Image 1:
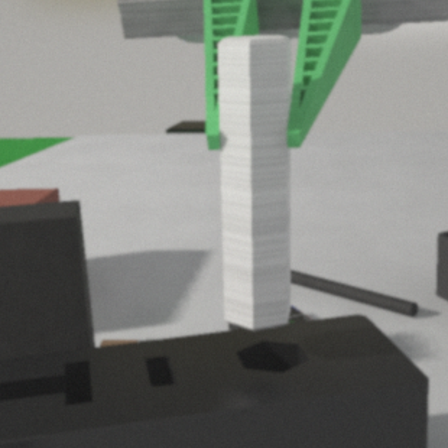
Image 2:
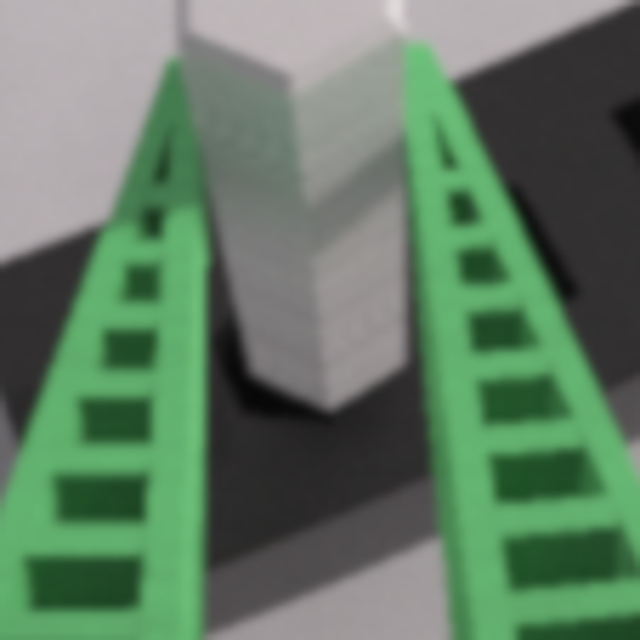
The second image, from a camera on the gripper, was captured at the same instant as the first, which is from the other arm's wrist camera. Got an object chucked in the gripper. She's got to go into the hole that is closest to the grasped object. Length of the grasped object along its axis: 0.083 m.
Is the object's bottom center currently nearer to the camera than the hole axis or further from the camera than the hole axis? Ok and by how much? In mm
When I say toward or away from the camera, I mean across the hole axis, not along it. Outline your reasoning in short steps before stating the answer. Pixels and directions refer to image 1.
Image 1: bottom at (258, 318), hole at (272, 356)
Image 2: bottom at (326, 332), hole at (294, 349)
Let g be the gap along the axis, d the offset away from image 1's camera, and s the offset to the right in image 1
s ≈ -3.8 mm
In image 1 it looks 11.4 mm out along the axis: 0.9 g + 0.43 d = 11.4
In image 2 it looks 1.8 mm out along the axis: 0.34 g - 0.93 d - 0.1 s = 1.8
Solving: g = 11.4 mm, d = 2.6 mm
Final answer: Further, 2.6 mm
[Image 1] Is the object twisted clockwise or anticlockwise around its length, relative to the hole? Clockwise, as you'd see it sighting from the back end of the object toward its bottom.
Clockwise
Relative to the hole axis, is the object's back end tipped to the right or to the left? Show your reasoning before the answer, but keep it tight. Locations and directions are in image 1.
Bottom at (258, 318)
50 mm back along its center line: (256, 155)
If it were straight, that would be at (251, 155)
The difference has a component of 5.0 px to the right
At about 3.52 px/mm, that's 5.0 / 3.52 = 1.4 mm
Its back end leans asin(1.4 / 50) = 2° that way, so its bottom points to the left
Final answer: Right
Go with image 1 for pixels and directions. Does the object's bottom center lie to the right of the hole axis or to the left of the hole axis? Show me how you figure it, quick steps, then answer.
Bottom at (258, 318), hole at (272, 356)
Gap along the axis ≈ 11.4 mm
Pushed straight in, it lands at (259, 352)
Its miss has a component of 12.6 px to the left
Scale that way ≈ 3.29 px/mm
Offset = 12.6 / 3.29 = 3.8 mm
Final answer: Left
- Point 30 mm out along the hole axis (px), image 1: (268, 262)
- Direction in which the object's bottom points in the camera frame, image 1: [0.03, 0.96, 0.29]
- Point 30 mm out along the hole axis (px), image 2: (288, 262)
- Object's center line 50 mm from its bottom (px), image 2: (306, 155)
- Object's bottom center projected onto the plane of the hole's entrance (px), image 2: (327, 362)
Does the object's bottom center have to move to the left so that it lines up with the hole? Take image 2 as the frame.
Yes
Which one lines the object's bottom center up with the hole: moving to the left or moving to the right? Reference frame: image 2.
Left
